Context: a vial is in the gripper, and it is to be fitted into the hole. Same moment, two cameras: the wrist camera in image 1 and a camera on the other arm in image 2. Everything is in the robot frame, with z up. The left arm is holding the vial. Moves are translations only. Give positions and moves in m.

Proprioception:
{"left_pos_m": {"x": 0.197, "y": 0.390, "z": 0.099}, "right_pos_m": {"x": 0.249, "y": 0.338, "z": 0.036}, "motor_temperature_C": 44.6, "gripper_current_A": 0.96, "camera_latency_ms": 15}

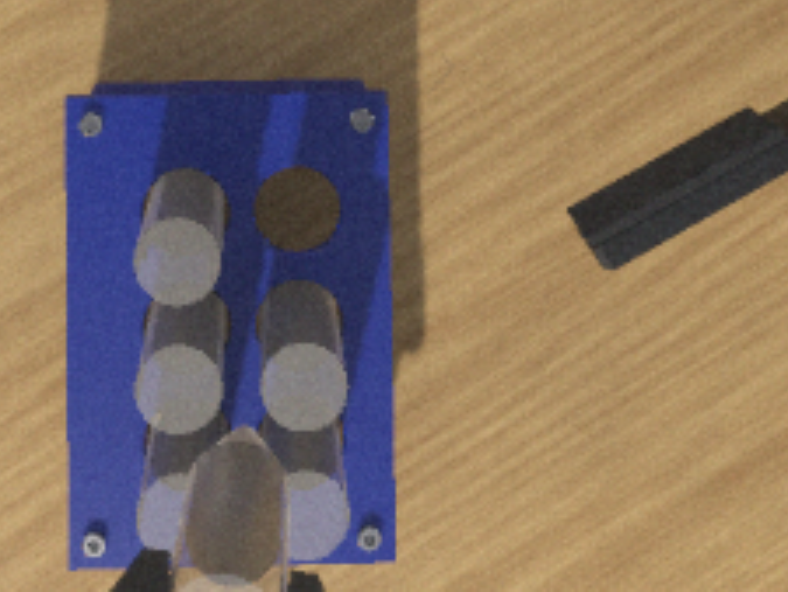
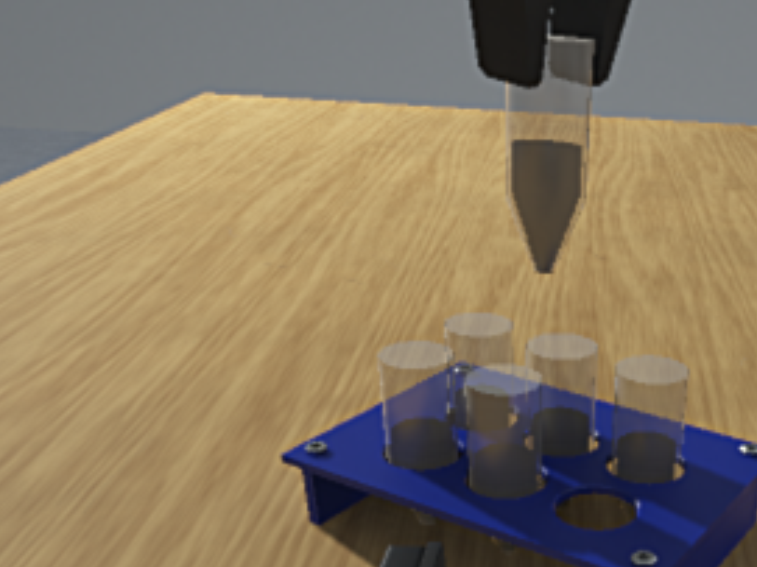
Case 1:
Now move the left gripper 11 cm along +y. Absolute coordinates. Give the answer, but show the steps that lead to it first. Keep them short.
Now at {"x": 0.197, "y": 0.390, "z": 0.099}
Move by {"x": 0.000, "y": 0.110, "z": 0.000}
x: 0.197 + 0.000 = 0.197
y: 0.390 + 0.110 = 0.500
z: 0.099 + 0.000 = 0.099
Final answer: {"x": 0.197, "y": 0.500, "z": 0.099}
